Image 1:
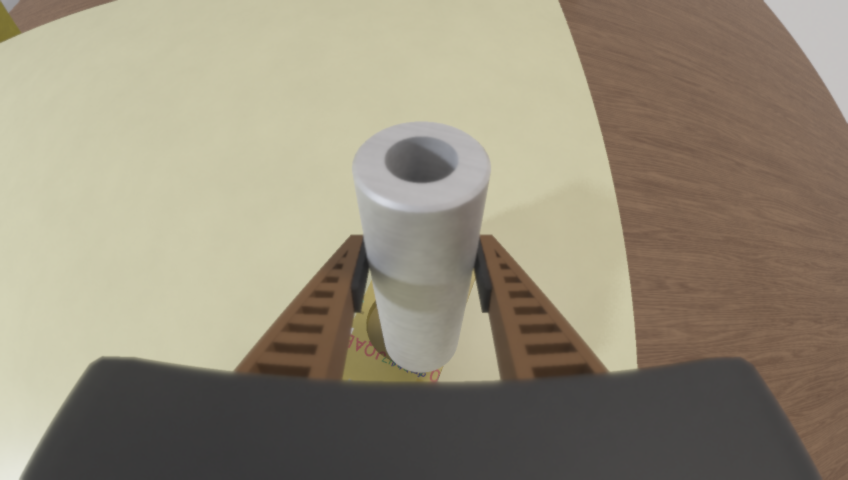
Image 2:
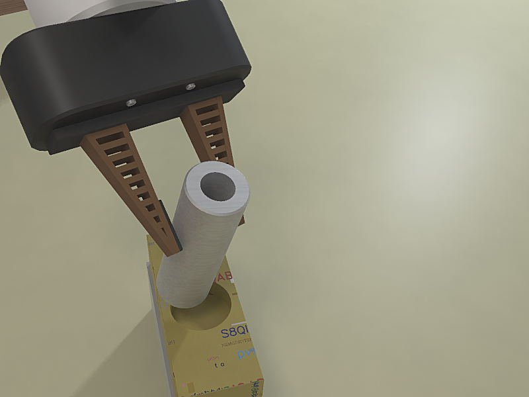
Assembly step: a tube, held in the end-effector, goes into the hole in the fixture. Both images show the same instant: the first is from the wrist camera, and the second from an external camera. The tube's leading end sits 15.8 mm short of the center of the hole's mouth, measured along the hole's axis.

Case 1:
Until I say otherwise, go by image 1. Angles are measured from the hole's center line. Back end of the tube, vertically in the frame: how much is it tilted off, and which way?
15°, up
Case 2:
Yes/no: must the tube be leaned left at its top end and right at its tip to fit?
no
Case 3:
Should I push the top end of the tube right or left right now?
Right
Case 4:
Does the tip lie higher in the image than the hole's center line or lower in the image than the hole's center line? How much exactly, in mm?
Lower, 9.1 mm
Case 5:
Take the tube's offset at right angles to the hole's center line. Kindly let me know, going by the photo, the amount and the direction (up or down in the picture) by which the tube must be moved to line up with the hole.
Up, 9.1 mm
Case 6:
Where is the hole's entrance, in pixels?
[405, 324]
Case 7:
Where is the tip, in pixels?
[421, 337]
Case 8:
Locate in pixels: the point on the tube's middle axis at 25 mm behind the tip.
[421, 311]
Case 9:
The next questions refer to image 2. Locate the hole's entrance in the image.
[200, 304]
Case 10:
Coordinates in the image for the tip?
[183, 283]
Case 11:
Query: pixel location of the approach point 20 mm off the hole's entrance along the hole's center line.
[200, 284]
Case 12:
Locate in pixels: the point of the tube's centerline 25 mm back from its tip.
[190, 263]
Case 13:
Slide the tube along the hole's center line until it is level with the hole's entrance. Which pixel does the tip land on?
[184, 299]
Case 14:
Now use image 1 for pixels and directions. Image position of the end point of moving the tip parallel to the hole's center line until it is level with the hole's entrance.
[418, 343]
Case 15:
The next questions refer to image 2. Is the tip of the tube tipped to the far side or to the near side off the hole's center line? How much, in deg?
Far side, 10°
